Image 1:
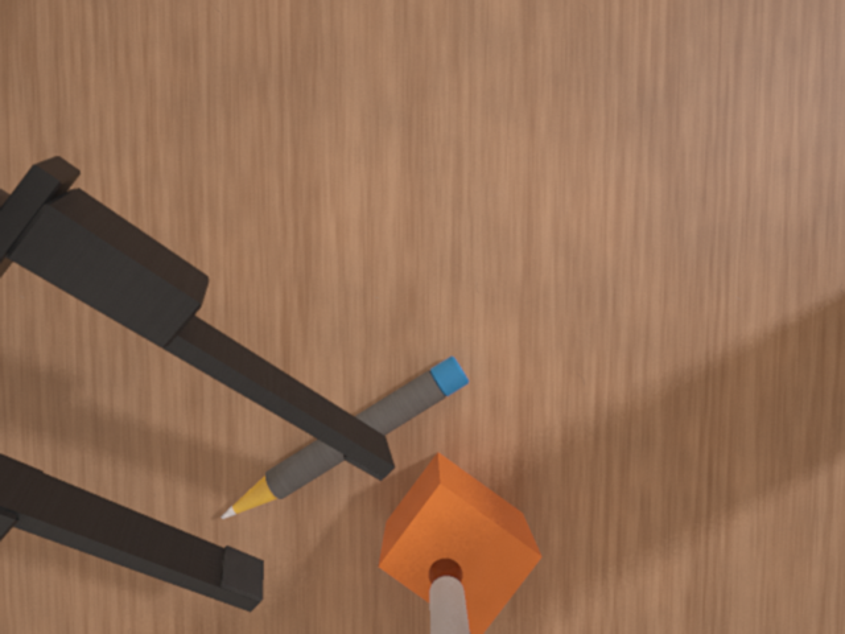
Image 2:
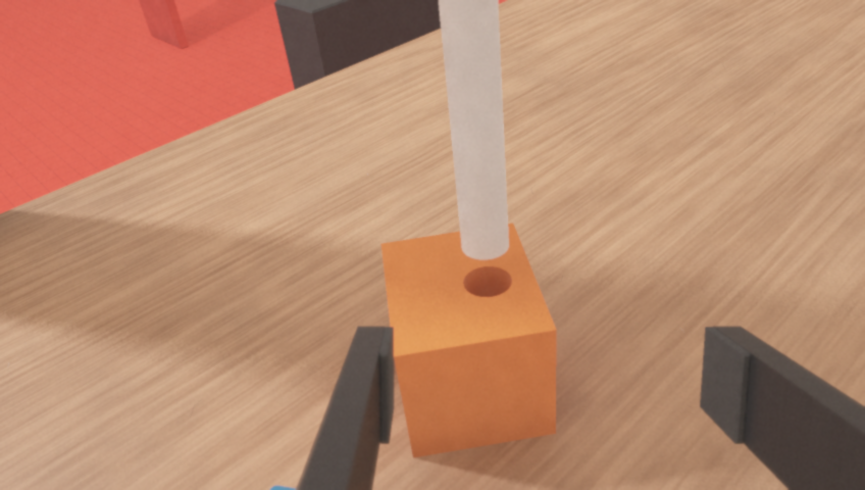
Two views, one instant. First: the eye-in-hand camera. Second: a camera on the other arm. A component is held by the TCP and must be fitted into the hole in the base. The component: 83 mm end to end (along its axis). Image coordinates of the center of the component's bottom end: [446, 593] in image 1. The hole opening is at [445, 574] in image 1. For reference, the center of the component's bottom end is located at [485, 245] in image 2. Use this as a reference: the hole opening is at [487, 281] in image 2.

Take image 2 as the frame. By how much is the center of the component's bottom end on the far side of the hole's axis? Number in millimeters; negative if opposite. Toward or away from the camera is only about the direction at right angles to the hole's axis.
0
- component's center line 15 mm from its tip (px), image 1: [448, 619]
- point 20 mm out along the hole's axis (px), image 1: [447, 606]
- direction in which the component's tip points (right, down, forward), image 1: [0.01, -0.05, 1.00]
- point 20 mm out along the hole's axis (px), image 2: [483, 219]
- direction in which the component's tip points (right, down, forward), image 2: [0.10, 0.81, 0.58]
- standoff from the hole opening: 12 mm
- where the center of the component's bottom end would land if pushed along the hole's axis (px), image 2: [487, 281]
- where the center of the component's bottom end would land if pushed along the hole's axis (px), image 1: [445, 575]
